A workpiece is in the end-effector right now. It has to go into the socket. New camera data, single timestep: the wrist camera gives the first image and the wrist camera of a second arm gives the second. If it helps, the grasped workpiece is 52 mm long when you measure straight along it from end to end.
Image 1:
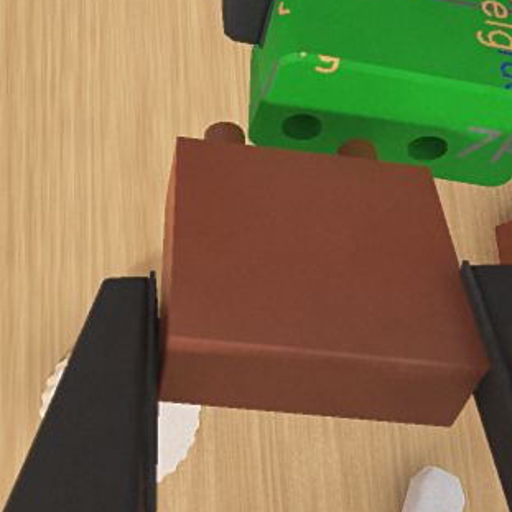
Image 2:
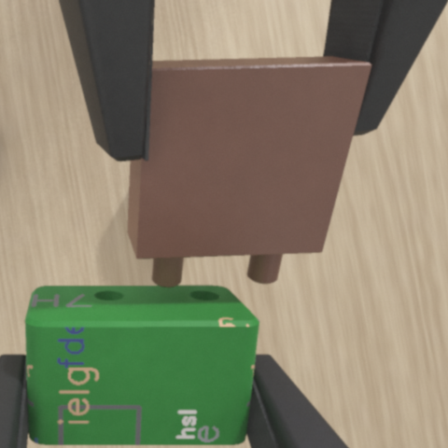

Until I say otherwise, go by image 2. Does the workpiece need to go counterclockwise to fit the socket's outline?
No

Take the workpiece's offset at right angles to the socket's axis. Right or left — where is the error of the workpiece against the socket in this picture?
Right

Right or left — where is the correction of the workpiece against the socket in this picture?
Left

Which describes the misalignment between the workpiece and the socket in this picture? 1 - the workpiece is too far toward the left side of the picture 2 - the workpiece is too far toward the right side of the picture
2

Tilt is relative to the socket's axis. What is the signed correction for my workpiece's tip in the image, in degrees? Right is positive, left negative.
2°

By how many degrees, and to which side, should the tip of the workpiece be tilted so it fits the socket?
2° to the right

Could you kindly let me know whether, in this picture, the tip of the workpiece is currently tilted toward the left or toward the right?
The tip is tilted toward the left.

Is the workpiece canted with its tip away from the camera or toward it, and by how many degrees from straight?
Tip away from the camera, 12°

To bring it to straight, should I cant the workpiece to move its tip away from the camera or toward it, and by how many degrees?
Tip toward the camera, 12°

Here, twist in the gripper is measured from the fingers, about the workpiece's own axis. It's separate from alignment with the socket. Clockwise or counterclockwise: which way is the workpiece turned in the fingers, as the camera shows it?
clockwise

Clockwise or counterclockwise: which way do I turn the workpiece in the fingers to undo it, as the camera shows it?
counterclockwise
